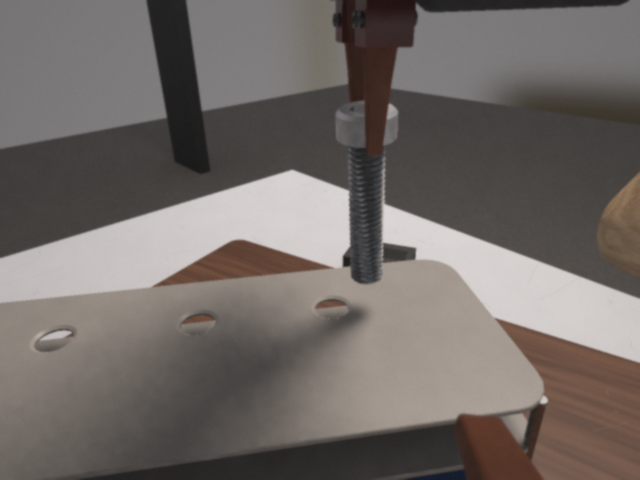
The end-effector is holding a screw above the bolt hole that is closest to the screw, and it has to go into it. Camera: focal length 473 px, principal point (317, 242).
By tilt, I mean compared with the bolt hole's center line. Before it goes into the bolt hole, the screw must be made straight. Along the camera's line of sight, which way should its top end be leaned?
Away from the camera
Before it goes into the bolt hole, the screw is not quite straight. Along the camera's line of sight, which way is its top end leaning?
Toward the camera
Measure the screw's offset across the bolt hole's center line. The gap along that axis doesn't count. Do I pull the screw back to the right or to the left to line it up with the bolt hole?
left
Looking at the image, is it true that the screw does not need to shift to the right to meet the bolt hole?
Yes
